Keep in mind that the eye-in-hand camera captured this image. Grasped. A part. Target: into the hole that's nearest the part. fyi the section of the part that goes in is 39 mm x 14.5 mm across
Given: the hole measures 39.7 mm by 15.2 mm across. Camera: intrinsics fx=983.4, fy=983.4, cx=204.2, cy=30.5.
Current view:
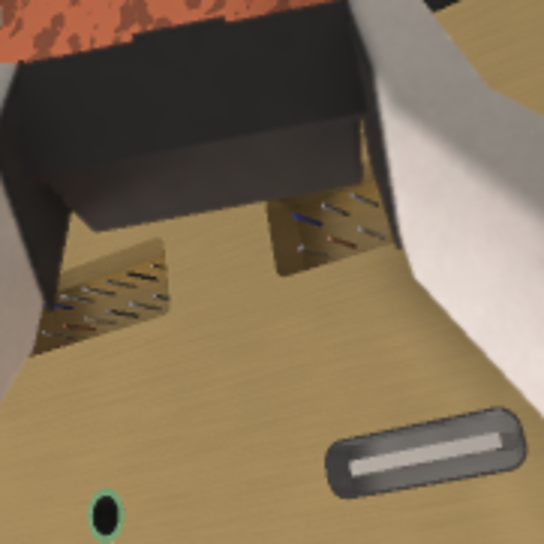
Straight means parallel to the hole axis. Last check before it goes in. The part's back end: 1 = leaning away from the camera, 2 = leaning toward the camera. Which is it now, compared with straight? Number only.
2
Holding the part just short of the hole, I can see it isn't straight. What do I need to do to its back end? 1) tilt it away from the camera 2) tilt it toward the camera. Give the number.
1
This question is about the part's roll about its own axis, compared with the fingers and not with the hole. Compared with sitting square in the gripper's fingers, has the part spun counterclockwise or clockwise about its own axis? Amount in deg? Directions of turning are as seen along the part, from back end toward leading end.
0 degrees
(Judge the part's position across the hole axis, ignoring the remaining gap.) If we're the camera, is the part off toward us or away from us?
away from us
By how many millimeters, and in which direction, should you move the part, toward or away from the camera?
2.1 mm toward the camera
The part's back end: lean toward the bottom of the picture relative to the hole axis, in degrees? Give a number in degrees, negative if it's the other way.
-15
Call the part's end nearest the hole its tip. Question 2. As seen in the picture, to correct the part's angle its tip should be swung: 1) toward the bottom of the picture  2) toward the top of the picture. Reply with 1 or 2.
2
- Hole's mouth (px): [366, 204]
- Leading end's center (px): [218, 160]
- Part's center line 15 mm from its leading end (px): [201, 121]
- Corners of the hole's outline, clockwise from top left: [264, 197], [462, 124], [487, 213], [277, 279]
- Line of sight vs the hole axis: 31 degrees
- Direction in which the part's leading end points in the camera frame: [0.16, 0.45, 0.88]
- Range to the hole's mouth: 17.1 cm
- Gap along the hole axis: 38.6 mm
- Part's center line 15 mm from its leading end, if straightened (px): [150, 135]
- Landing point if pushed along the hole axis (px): [352, 211]
